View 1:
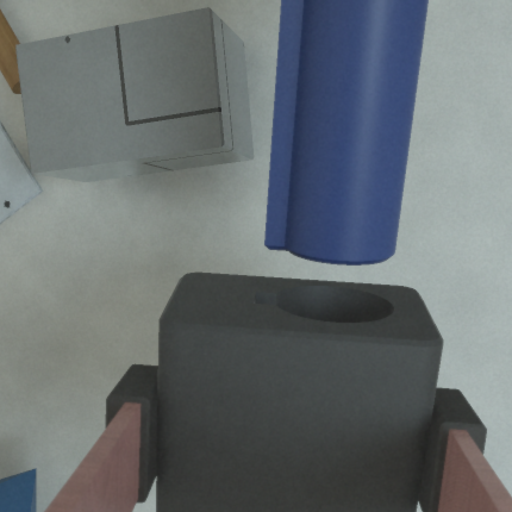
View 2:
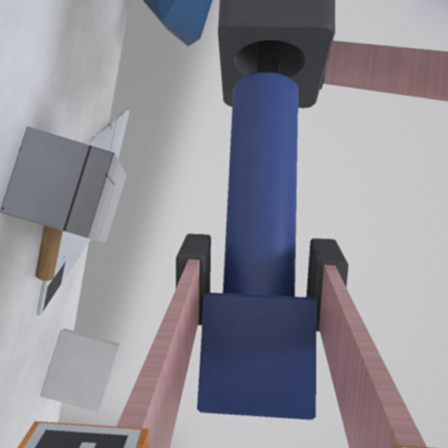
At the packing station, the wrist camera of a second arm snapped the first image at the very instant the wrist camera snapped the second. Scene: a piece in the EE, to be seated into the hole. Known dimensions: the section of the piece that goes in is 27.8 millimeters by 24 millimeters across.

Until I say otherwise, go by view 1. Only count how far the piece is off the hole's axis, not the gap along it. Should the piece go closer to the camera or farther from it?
Closer
